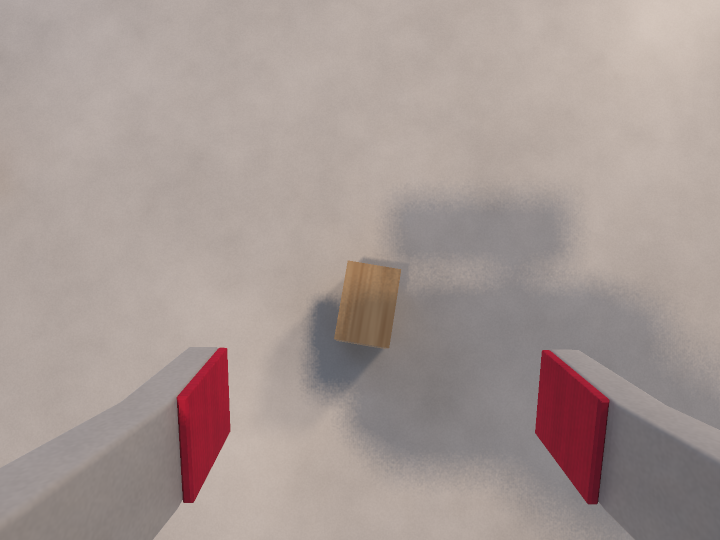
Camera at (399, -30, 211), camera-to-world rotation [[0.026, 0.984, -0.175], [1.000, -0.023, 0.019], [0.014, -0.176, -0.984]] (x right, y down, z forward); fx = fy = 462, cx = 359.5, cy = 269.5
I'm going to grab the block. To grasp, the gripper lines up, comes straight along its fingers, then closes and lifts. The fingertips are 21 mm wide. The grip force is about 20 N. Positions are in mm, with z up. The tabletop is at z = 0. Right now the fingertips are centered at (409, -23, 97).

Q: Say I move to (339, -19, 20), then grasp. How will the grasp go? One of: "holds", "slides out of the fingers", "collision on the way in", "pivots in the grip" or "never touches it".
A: never touches it

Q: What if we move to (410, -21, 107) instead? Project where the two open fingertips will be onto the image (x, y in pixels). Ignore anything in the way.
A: (225, 397) and (565, 399)

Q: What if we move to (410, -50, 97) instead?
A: (116, 400) and (427, 402)

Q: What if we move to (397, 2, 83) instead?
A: (337, 339) and (605, 341)

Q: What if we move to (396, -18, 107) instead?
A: (243, 335) and (574, 337)

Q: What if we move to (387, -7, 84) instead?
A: (301, 303) and (569, 306)

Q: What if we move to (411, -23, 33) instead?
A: (274, 382) and (471, 384)

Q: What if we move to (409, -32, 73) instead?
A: (220, 384) and (475, 385)

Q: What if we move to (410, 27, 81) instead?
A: (428, 385) and (696, 387)
